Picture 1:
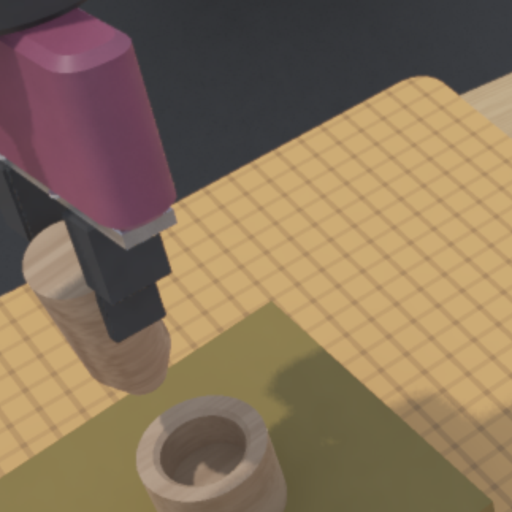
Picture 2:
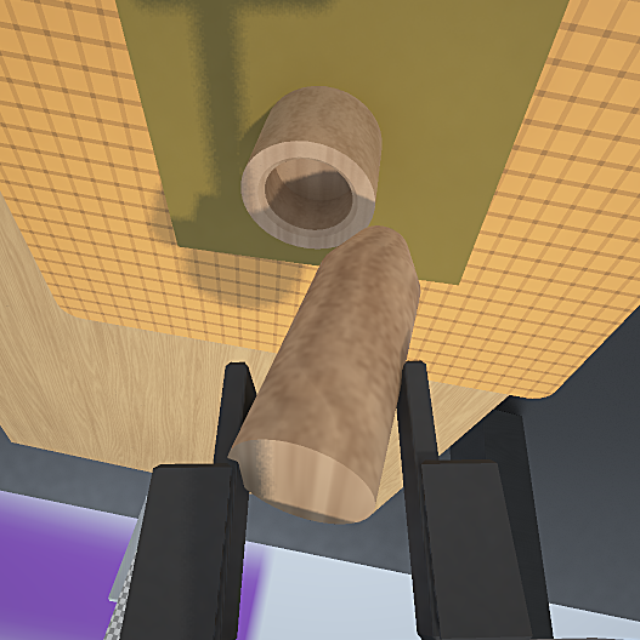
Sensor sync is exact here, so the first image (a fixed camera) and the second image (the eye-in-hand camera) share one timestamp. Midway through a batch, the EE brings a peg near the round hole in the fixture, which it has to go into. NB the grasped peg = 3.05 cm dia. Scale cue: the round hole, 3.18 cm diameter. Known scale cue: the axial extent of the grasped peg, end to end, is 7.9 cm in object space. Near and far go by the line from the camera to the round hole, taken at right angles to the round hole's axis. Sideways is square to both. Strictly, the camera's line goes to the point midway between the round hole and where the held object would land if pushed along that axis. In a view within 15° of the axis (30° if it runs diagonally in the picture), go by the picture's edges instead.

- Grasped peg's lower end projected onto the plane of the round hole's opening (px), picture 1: (157, 408)
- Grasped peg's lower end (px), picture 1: (142, 373)
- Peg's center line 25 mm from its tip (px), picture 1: (122, 340)

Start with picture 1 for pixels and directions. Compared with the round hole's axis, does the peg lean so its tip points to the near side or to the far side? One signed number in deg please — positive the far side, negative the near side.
10

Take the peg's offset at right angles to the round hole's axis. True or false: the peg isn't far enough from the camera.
False
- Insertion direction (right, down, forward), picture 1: [0.03, 0.66, 0.75]
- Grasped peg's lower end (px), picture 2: (380, 249)
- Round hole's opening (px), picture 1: (201, 446)
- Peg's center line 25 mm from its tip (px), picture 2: (362, 301)
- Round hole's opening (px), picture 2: (307, 200)

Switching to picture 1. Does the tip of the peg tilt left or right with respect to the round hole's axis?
Right

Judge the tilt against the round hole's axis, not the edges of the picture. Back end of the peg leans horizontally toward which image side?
Left
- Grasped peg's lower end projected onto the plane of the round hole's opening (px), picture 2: (384, 206)
